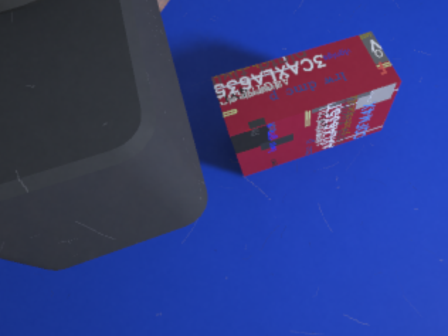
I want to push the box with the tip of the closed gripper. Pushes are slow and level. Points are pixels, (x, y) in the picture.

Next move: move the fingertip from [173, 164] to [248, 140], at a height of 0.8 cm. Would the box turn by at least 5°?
No.
